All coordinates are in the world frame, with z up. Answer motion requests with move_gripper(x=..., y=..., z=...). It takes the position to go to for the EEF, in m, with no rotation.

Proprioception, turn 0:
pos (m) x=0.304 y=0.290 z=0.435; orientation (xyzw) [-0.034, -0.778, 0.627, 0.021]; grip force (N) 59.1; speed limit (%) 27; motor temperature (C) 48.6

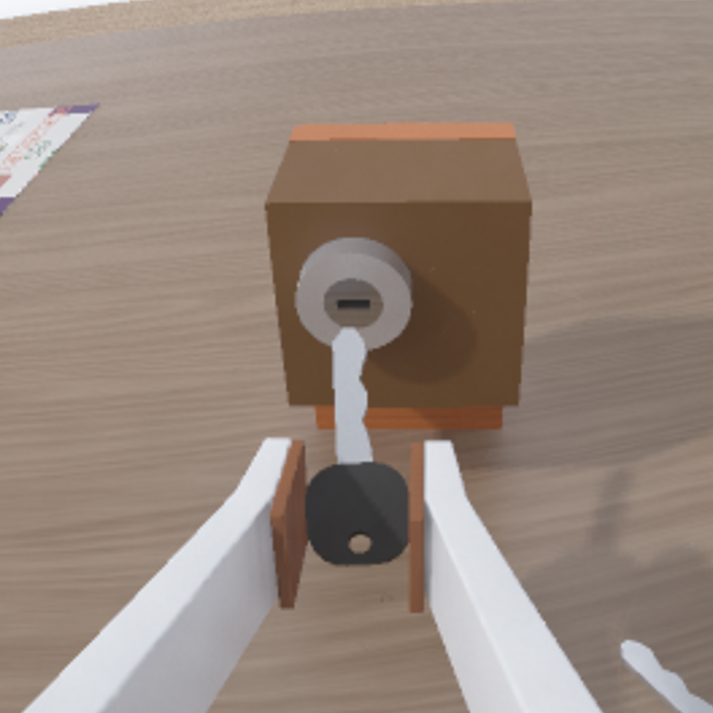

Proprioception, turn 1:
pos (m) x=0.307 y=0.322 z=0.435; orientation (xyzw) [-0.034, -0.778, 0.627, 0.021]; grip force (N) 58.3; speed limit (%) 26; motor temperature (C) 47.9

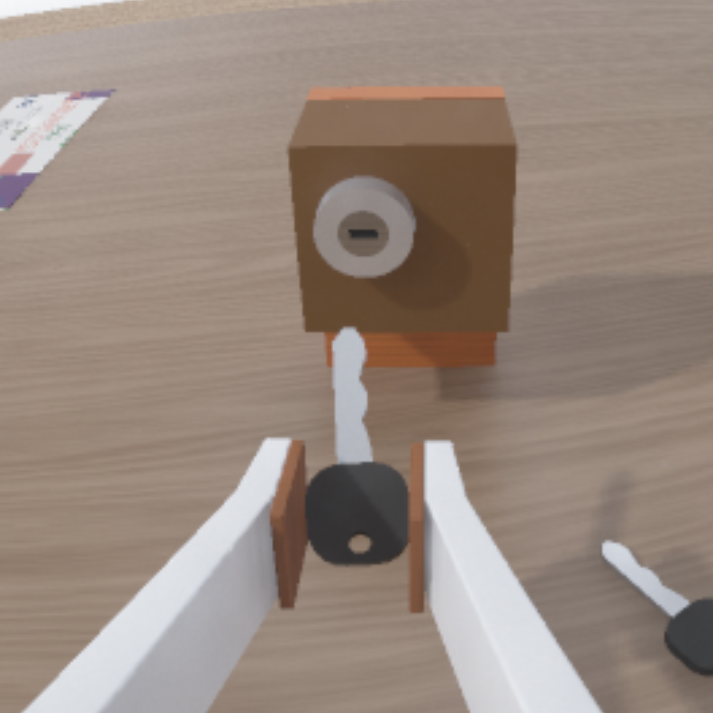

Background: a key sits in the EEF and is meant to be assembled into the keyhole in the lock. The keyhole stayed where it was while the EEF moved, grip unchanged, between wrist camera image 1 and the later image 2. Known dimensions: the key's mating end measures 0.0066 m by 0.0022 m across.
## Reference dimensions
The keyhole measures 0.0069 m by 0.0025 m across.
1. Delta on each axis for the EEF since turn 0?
x=0.003 y=0.032 z=0.000
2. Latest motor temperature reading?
47.9 C
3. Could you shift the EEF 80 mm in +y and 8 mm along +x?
move_gripper(x=0.315, y=0.402, z=0.435)
